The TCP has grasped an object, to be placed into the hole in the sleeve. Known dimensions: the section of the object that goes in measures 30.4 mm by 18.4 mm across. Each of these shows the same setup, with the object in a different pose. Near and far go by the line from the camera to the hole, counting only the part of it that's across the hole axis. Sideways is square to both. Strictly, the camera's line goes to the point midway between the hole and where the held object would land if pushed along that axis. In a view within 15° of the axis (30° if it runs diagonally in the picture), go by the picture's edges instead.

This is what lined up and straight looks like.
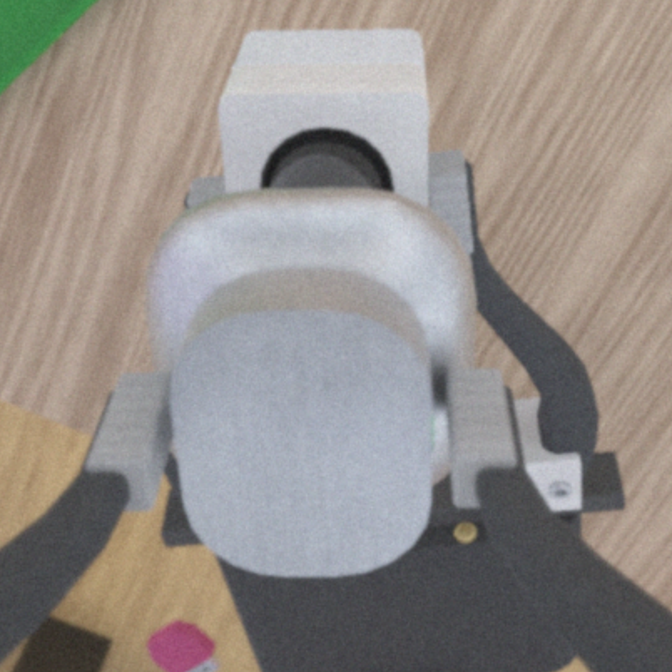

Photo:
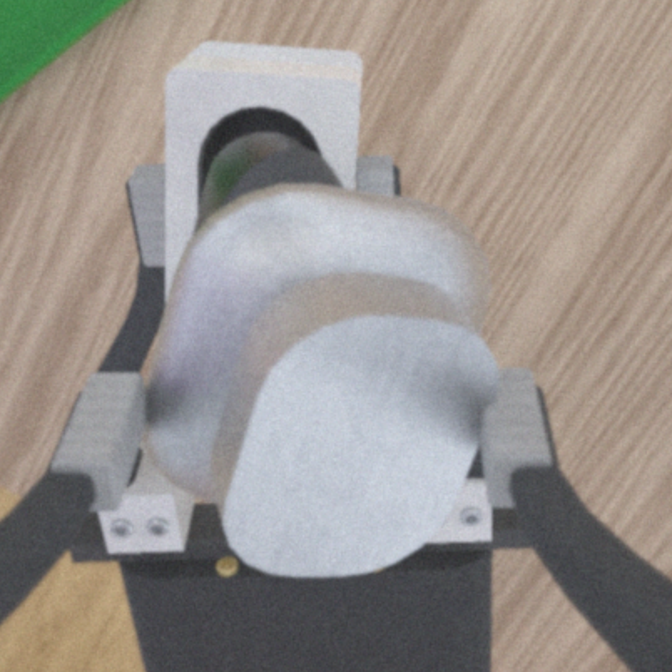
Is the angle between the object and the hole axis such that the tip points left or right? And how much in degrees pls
20.9° left
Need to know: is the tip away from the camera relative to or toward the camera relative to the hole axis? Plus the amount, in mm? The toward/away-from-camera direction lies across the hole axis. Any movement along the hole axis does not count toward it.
2.1 mm toward
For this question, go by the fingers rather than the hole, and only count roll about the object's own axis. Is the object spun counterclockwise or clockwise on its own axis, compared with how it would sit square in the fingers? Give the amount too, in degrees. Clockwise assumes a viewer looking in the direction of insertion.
19.0° clockwise
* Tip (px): [251, 213]
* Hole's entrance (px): [259, 202]
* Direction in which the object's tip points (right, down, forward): [-0.31, -0.53, 0.79]

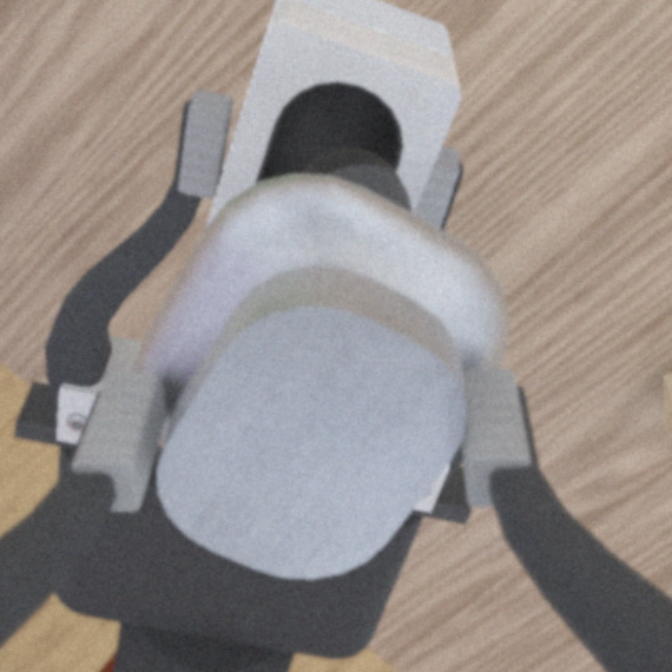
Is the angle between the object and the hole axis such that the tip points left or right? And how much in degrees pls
0.8° right
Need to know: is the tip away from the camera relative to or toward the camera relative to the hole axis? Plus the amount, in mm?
5.1 mm away
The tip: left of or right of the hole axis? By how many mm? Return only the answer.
1.5 mm right
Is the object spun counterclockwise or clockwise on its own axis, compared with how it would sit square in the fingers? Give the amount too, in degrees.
31.5° clockwise
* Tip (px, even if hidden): [331, 224]
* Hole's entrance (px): [326, 176]
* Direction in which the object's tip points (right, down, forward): [-0.01, -0.50, 0.87]

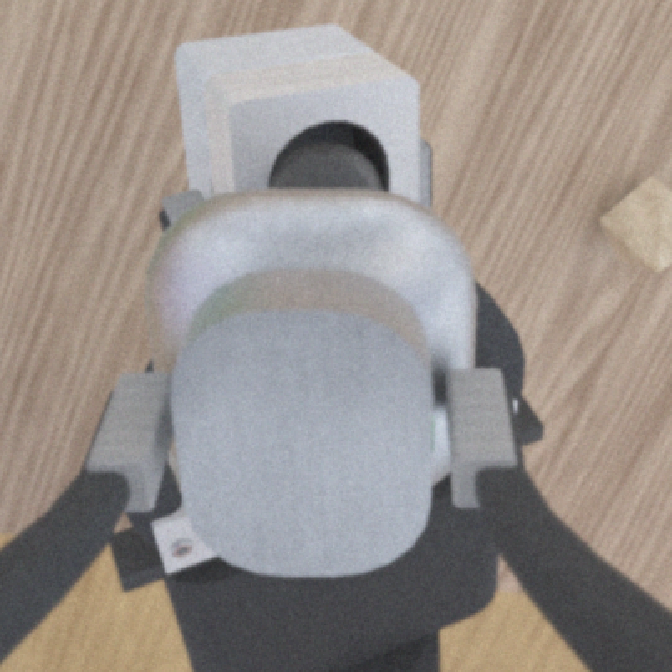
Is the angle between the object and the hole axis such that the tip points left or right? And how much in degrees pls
18.8° right
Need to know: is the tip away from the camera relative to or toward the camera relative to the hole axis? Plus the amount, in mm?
2.6 mm toward
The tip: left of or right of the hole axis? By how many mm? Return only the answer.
1.5 mm left
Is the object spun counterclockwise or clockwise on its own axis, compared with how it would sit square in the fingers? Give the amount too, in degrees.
0.6° clockwise
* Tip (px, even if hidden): [328, 224]
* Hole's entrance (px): [331, 214]
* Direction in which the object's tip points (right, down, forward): [-0.01, -0.50, 0.87]

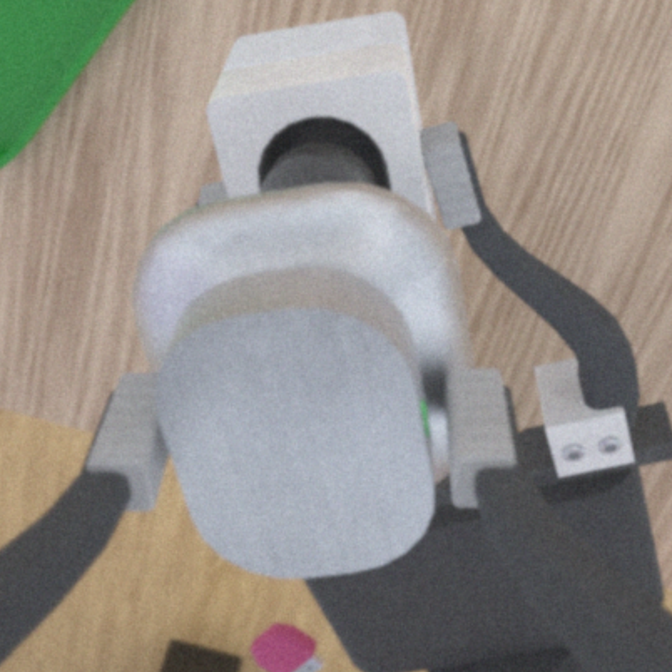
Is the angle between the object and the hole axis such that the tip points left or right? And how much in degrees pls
0.4° right
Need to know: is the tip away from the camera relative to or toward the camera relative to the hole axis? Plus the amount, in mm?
0.2 mm toward
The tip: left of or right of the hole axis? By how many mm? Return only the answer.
0.1 mm right
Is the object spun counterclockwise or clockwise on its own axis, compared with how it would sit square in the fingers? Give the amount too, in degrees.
8.8° counterclockwise
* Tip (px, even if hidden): [329, 223]
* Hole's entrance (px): [330, 210]
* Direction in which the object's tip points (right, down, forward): [0.01, -0.50, 0.87]

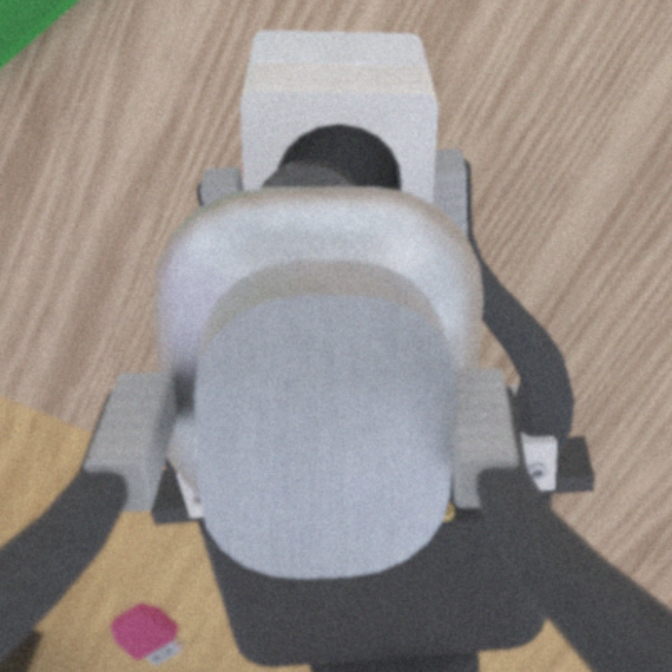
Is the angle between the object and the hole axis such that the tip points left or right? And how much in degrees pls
2.7° left
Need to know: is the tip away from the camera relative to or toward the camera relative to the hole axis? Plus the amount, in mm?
0.2 mm toward
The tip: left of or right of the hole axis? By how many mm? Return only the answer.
5.1 mm left
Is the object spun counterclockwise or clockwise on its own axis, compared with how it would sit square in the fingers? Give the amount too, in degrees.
2.7° clockwise
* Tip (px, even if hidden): [309, 243]
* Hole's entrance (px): [338, 214]
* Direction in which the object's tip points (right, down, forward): [-0.10, -0.43, 0.90]
